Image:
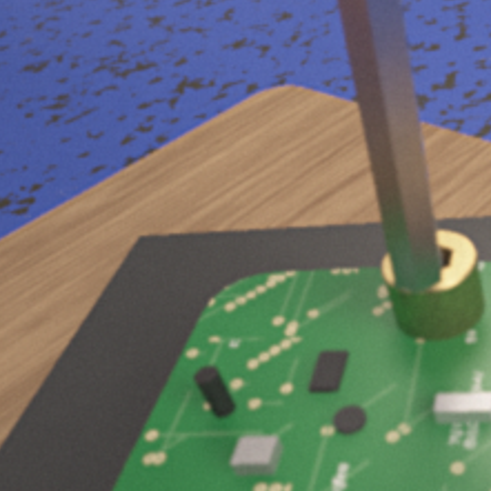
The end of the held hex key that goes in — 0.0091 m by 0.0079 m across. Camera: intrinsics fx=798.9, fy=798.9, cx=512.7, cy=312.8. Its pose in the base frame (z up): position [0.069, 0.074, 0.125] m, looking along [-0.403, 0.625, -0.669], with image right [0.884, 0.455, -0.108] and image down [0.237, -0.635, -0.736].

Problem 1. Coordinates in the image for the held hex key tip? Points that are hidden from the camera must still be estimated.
[419, 279]
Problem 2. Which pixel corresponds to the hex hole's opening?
[428, 259]
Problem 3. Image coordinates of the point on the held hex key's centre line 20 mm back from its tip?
[400, 170]
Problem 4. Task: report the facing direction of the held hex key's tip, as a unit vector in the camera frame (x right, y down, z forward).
[0.07, 0.79, 0.62]
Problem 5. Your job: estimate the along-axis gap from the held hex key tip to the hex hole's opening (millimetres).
3.0
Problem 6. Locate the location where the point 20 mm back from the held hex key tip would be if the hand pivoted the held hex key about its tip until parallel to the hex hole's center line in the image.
[394, 175]
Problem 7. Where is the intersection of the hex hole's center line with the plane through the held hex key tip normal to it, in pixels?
[425, 245]
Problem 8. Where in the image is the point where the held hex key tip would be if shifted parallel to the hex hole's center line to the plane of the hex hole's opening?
[422, 293]
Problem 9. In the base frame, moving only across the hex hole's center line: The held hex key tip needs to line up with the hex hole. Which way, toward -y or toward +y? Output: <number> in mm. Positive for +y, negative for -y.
8.3
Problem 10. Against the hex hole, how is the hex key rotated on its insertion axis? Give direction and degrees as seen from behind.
Anticlockwise 9°
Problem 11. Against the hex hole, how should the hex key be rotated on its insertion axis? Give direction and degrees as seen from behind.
Clockwise 9°
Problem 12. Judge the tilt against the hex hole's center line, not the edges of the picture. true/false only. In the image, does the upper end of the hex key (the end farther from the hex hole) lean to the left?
false
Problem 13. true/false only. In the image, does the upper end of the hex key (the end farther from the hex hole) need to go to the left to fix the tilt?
true
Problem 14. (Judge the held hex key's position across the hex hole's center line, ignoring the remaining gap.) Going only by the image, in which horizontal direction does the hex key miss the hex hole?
Leftward
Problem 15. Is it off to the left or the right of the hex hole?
left
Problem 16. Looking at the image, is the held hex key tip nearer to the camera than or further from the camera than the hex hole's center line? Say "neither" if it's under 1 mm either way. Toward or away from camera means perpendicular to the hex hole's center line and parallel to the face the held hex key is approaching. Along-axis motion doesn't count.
Nearer
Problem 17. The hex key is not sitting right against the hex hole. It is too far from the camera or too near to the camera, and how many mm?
Too near to the camera, by 8.9 mm.
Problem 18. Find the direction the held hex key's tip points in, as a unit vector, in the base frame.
[0.00, -0.08, -1.00]
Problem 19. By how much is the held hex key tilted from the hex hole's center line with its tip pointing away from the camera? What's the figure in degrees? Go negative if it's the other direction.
-4
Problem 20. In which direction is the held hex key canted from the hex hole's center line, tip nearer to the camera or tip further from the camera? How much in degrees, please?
4 degrees nearer
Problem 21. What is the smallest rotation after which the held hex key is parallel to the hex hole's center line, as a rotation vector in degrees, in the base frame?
[5, 0, 0]
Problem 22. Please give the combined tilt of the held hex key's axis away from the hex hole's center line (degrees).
5
